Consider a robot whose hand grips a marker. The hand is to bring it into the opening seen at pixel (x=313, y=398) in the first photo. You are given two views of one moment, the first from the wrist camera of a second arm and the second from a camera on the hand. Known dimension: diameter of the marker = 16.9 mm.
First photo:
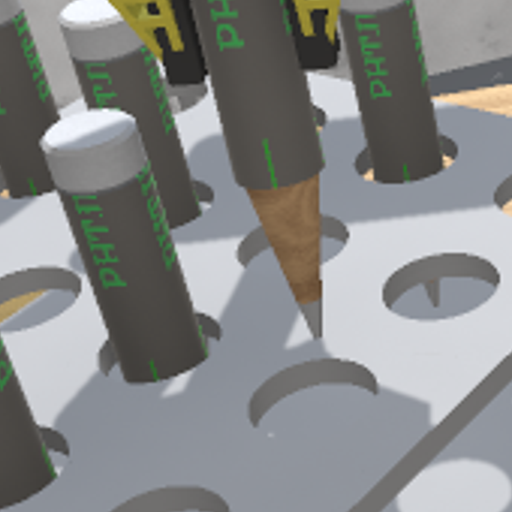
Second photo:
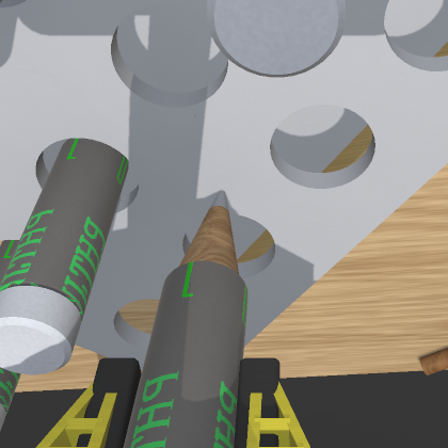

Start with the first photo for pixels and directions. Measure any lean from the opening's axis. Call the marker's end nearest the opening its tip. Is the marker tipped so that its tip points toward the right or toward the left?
Its tip points toward the left.
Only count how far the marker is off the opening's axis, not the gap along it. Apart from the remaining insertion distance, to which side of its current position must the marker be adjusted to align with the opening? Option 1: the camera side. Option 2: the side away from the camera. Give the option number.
1
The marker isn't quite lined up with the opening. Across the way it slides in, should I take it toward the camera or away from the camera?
toward
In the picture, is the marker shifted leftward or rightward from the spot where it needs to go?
It's shifted rightward.
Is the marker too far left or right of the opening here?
right
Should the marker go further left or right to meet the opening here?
left
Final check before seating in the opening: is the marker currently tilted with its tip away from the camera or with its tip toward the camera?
It is tilted with its tip 7° toward the camera.
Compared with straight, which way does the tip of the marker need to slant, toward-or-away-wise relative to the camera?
Away from the camera
